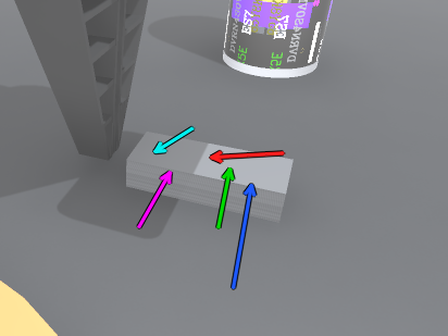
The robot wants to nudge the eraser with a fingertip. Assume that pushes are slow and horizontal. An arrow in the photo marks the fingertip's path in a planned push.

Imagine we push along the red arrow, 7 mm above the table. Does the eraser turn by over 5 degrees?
No.
